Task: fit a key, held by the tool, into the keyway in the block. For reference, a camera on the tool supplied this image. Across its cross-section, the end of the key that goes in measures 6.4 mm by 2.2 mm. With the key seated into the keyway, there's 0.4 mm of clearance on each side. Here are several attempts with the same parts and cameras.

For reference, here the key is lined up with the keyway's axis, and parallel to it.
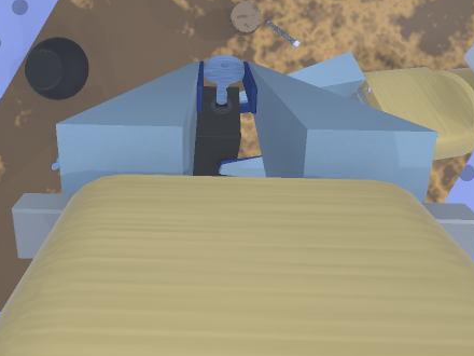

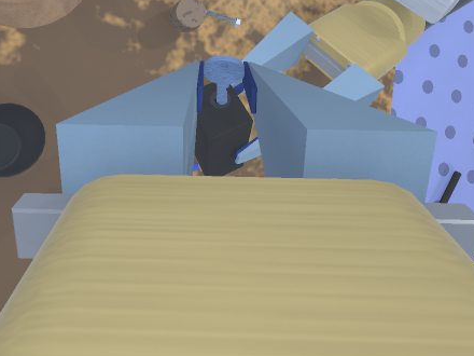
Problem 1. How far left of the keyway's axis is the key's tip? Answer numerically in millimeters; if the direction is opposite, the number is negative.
-1.1
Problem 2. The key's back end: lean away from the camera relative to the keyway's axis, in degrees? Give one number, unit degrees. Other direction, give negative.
0
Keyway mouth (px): [220, 99]
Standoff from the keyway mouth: 1.3 mm

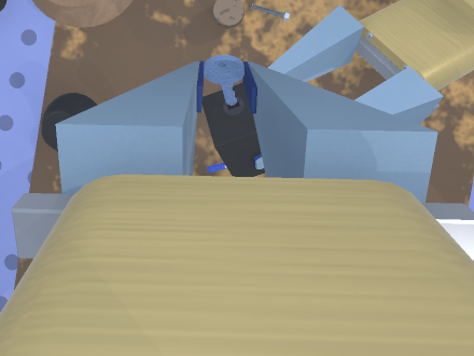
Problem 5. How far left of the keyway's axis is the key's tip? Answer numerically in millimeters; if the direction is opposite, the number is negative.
0.3
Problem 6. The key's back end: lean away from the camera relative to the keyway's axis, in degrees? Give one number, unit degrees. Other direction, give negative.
3
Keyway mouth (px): [233, 105]
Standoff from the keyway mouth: 2.6 mm

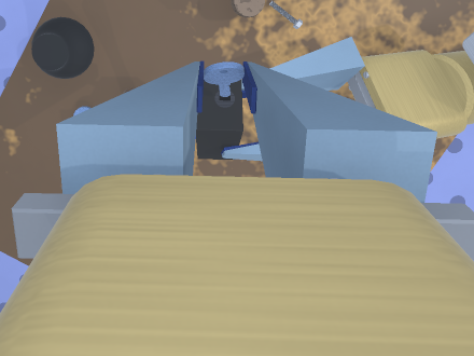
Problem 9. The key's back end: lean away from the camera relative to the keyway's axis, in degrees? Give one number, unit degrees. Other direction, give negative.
-4
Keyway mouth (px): [224, 98]
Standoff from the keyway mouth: 8.3 mm

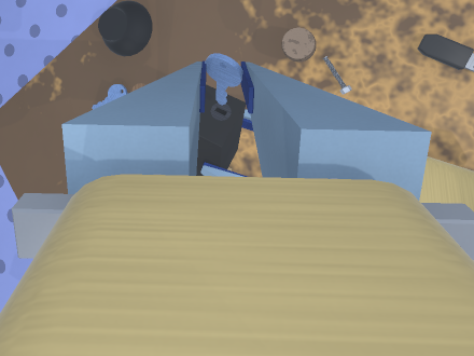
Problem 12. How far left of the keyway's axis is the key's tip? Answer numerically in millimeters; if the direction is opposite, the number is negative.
0.1
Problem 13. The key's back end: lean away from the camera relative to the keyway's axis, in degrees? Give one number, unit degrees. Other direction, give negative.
0
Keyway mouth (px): [220, 111]
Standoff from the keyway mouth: 10.2 mm

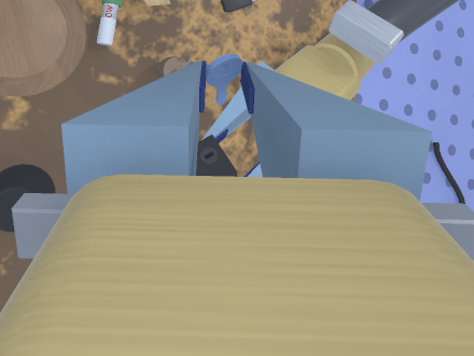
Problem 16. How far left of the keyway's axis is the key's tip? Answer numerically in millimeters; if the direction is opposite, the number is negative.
-6.4
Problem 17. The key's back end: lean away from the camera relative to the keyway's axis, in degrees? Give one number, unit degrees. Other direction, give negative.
0
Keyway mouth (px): [209, 155]
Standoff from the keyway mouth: 64.5 mm
